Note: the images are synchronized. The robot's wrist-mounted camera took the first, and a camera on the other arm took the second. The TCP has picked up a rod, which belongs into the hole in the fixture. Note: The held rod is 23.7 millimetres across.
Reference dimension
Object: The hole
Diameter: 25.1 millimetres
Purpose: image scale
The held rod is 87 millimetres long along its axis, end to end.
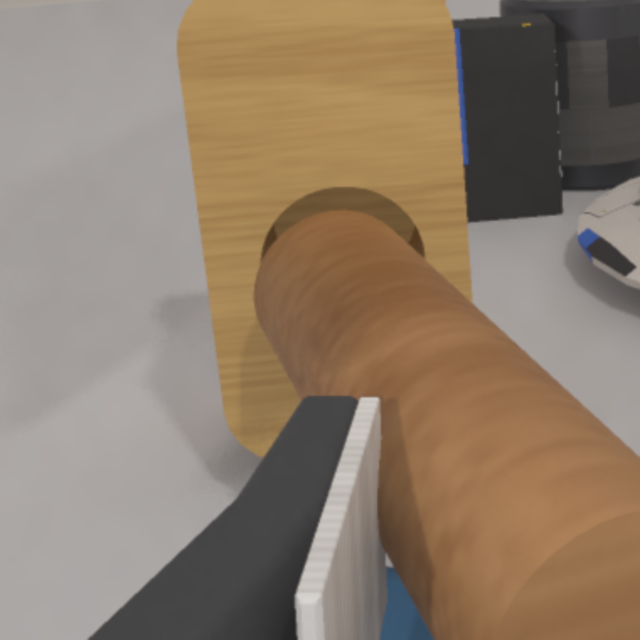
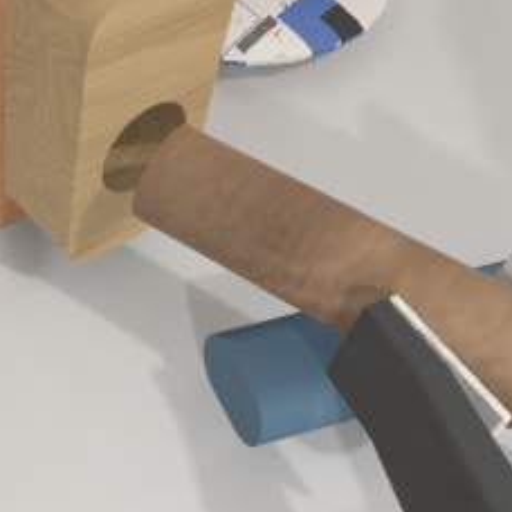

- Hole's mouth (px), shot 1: (344, 264)
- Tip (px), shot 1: (335, 287)
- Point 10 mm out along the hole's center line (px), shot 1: (343, 288)
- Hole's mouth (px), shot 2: (144, 148)
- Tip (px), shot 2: (162, 172)
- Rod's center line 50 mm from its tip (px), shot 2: (366, 281)
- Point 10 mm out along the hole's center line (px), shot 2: (172, 173)
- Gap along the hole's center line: 8.0 mm
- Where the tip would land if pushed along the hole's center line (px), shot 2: (140, 152)
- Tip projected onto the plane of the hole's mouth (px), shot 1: (336, 268)
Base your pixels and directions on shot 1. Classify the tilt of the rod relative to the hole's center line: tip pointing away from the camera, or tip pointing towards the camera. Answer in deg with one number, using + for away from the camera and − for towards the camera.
+2.0
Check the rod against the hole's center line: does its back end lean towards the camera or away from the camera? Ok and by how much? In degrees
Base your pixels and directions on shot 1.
Towards, 2.0°
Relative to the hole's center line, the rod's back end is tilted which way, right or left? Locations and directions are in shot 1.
Right
